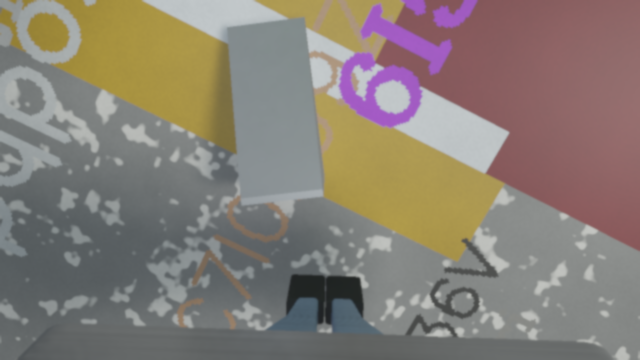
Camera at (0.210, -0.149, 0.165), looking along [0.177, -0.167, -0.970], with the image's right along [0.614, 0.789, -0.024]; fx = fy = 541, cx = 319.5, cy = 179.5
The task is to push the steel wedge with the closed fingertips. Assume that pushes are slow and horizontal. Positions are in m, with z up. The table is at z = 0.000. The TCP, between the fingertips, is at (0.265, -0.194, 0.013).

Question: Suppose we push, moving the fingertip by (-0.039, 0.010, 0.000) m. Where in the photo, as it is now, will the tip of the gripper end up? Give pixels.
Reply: (269, 167)

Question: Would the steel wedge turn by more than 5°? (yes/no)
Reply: yes
